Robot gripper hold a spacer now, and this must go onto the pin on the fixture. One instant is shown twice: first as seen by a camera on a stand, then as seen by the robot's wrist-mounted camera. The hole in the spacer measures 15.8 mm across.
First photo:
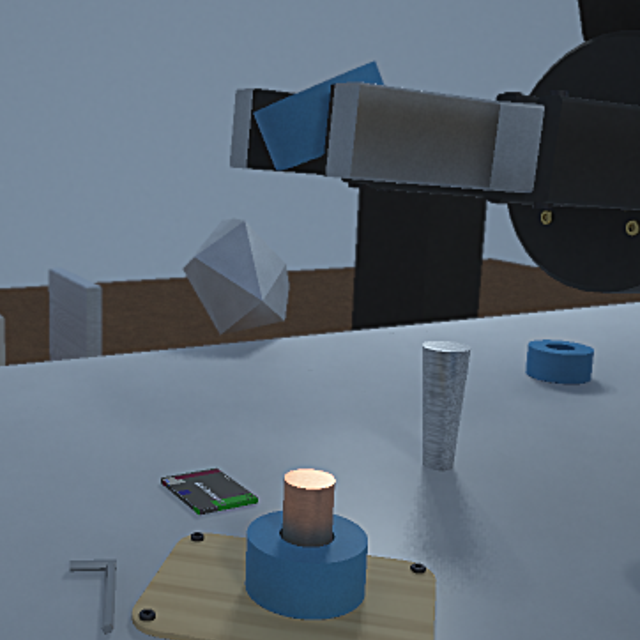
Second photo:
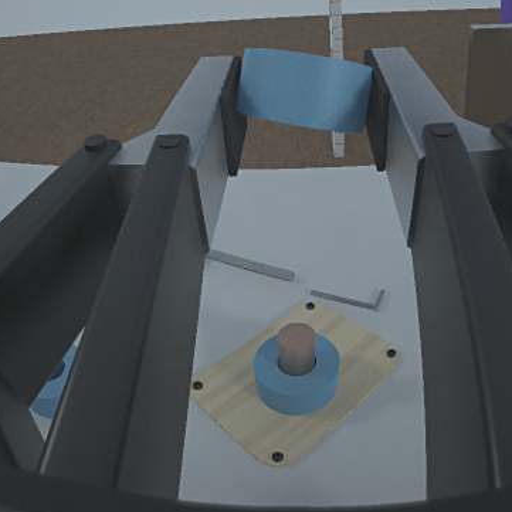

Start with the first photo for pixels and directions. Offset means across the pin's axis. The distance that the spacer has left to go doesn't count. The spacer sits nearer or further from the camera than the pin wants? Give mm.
Further, 5.6 mm.
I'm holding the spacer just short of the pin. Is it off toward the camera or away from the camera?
It's off away from the camera.
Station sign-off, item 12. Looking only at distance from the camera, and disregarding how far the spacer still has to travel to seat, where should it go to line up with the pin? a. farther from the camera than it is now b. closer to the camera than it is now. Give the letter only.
b
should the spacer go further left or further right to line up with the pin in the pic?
further left
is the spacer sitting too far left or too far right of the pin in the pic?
too far right
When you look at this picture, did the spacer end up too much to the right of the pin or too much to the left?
right
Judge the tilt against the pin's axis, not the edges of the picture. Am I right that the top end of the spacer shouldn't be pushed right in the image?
No
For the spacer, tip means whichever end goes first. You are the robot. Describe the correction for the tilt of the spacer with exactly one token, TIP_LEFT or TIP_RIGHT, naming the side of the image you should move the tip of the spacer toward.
TIP_LEFT
